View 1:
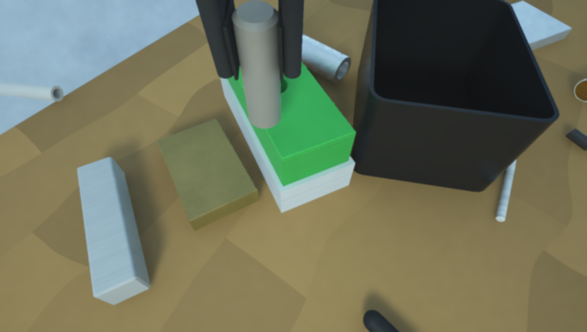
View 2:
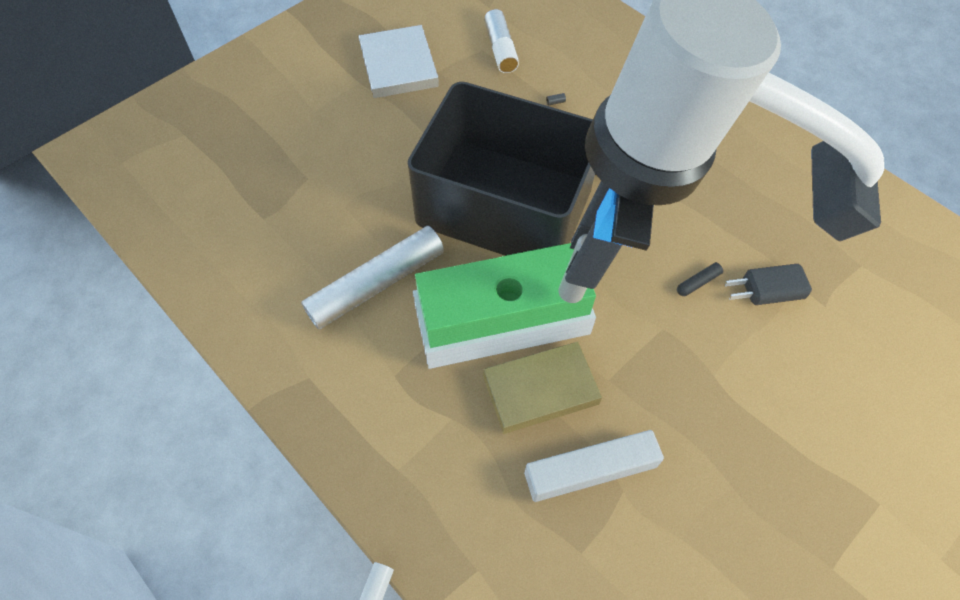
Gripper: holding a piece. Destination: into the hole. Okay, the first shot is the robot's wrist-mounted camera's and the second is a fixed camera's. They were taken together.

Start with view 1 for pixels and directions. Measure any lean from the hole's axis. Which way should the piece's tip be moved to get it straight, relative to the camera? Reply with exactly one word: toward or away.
toward
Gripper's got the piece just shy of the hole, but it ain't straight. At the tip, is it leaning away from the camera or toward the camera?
Away
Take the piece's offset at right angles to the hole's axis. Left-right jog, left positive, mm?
-6.4 mm
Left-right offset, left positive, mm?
6.4 mm
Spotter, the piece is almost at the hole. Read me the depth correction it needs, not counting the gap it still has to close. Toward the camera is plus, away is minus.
-43.1 mm
